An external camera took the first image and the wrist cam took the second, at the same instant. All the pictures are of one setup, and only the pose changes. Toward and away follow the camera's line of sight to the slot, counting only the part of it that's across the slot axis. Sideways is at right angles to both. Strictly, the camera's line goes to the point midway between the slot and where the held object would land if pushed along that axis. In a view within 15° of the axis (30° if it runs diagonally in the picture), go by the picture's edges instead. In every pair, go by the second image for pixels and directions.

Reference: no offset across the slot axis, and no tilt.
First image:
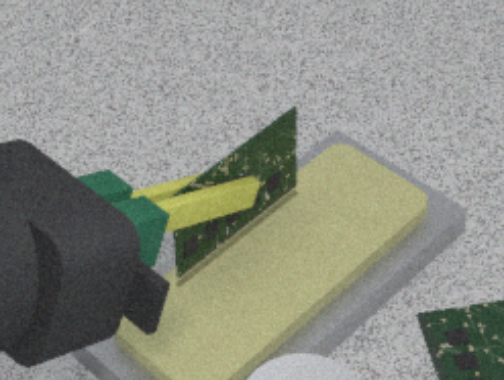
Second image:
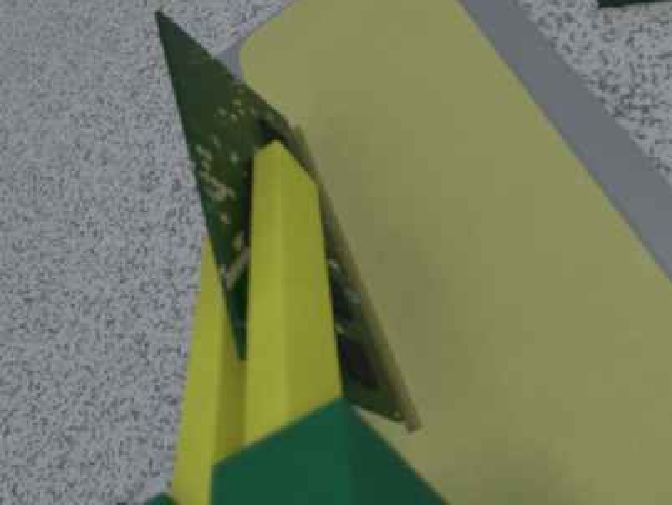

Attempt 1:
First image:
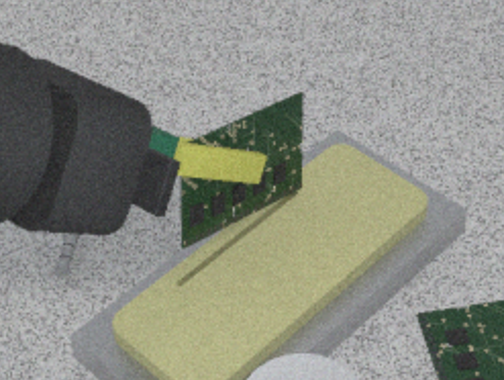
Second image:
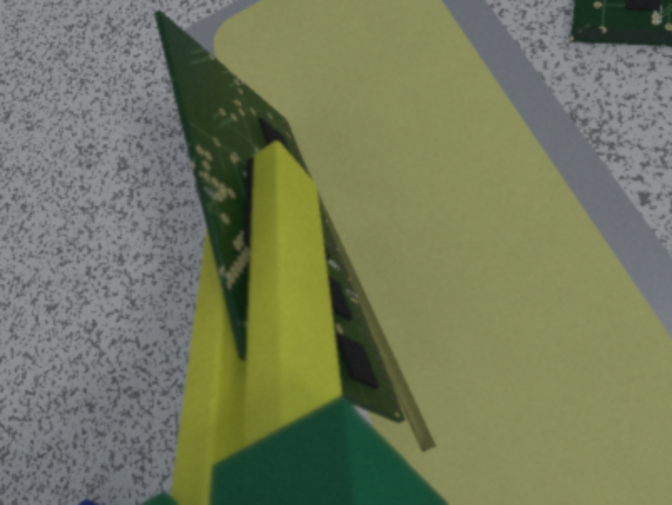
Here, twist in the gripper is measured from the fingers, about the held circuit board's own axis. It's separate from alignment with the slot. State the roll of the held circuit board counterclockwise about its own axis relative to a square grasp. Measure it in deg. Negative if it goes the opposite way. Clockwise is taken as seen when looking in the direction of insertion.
0.0
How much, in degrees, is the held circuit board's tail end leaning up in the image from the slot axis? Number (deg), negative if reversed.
7.8
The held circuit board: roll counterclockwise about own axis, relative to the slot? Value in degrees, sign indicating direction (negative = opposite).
0.0
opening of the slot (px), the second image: (347,270)
